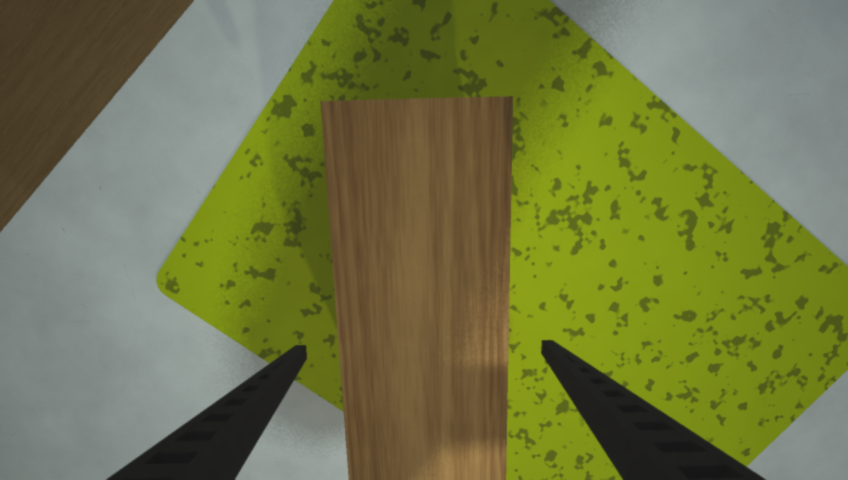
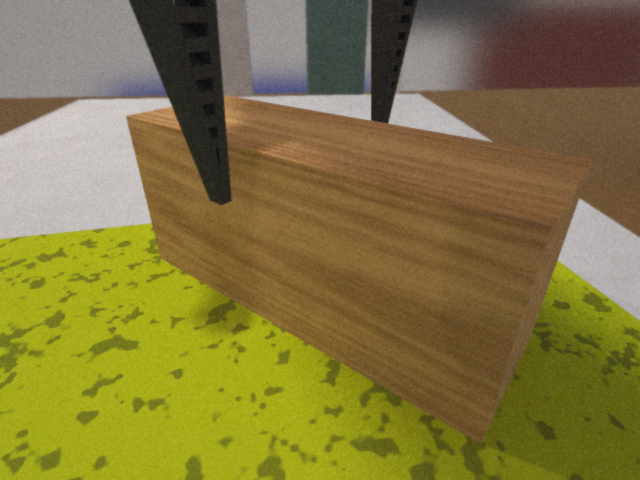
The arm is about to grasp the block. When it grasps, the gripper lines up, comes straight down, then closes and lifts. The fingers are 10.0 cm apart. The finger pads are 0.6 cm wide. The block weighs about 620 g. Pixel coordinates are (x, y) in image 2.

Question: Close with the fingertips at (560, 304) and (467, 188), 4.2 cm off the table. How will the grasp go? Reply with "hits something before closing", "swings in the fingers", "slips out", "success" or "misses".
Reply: slips out
